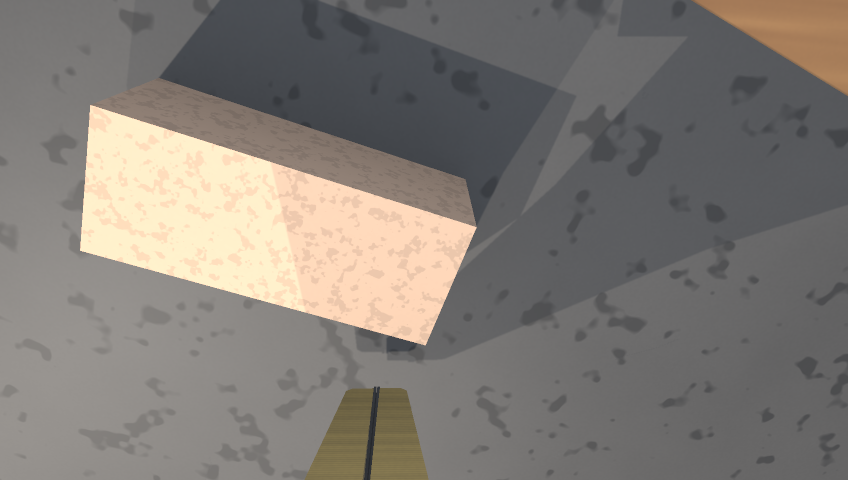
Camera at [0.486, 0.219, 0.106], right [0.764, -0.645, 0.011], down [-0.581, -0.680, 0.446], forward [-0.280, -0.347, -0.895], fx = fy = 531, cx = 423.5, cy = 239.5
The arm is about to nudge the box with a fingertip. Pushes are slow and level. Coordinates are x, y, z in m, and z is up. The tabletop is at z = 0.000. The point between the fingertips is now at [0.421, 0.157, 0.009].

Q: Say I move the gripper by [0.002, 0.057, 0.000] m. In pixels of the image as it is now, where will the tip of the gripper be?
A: [192, 224]

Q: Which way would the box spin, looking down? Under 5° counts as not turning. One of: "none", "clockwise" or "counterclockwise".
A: clockwise

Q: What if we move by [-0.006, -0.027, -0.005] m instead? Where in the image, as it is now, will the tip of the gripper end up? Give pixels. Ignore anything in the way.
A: [428, 453]
